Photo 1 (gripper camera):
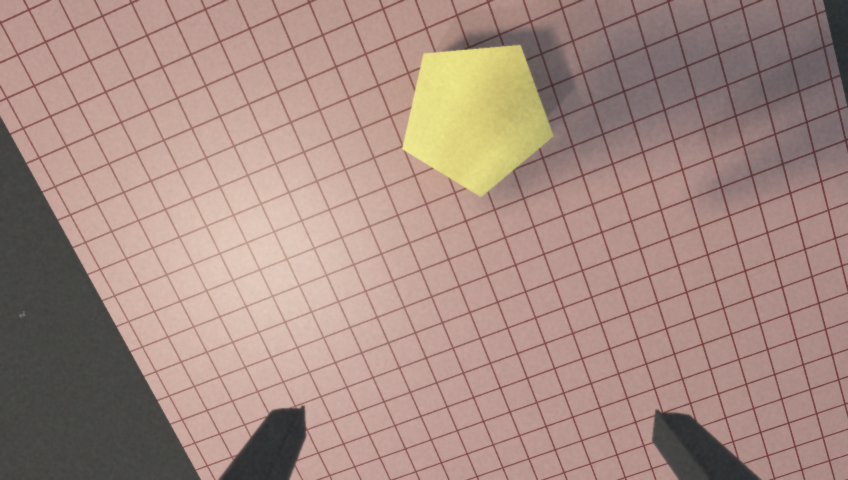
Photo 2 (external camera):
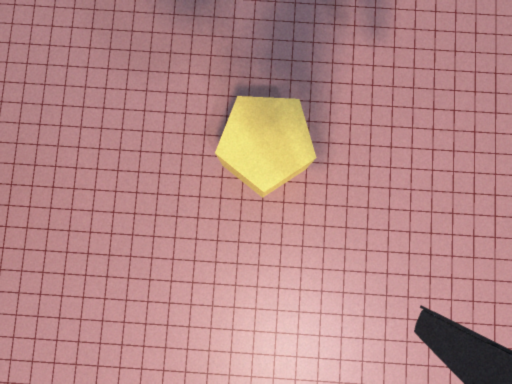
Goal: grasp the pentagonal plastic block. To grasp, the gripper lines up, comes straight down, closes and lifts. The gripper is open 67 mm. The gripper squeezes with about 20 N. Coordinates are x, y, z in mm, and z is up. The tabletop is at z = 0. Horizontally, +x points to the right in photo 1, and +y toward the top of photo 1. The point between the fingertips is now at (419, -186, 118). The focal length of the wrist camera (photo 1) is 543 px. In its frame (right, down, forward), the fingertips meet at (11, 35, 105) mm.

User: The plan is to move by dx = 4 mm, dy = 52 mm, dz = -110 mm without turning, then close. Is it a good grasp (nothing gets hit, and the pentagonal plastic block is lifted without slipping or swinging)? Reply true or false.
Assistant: true

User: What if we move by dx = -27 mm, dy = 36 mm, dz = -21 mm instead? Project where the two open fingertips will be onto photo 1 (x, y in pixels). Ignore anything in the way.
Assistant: (195, 220) and (503, 223)

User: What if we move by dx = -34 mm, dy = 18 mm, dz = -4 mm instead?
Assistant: (134, 322) and (478, 326)

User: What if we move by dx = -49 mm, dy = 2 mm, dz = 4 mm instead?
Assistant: (38, 422) and (396, 426)

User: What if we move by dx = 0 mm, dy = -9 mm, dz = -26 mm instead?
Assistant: (331, 394) and (606, 397)

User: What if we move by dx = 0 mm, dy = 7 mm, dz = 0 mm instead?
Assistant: (304, 389) and (656, 393)

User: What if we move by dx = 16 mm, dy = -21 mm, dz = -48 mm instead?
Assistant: (401, 397) and (635, 399)
